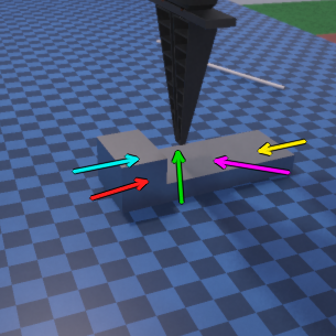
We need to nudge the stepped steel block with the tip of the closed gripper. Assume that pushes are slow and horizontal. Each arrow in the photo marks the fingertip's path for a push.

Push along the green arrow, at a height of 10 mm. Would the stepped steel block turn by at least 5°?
Yes
